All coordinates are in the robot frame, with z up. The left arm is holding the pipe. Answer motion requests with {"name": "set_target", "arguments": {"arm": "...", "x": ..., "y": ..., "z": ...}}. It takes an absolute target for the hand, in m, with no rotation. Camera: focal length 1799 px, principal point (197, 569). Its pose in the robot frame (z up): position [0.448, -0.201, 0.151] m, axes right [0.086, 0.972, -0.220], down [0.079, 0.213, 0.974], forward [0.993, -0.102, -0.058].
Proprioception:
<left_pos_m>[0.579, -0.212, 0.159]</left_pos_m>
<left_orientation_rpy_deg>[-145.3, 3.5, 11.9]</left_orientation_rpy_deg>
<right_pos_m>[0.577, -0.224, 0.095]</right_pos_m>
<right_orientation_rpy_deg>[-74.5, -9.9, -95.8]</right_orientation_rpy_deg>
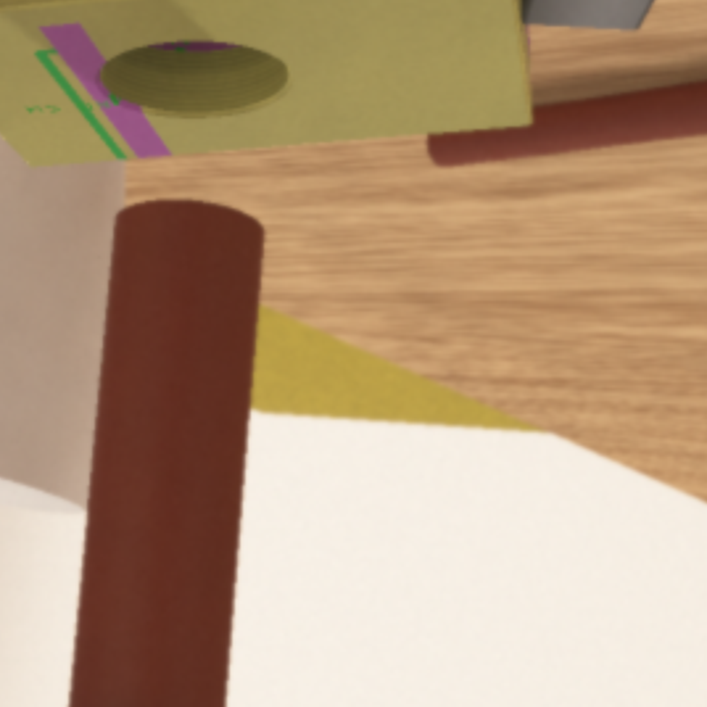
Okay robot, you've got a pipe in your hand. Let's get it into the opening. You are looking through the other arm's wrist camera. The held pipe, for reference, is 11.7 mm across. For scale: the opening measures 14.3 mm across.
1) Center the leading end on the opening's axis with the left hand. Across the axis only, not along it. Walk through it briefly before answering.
Now at [0.579, -0.212, 0.159]
Move by [-0.004, 0.001, 0.000]
x: 0.579 - 0.004 = 0.575
y: -0.212 + 0.001 = -0.211
z: 0.159 + 0.000 = 0.159
Answer: {"name": "set_target", "arguments": {"arm": "left", "x": 0.575, "y": -0.211, "z": 0.159}}
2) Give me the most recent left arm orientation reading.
[-145.3, 3.5, 11.9]
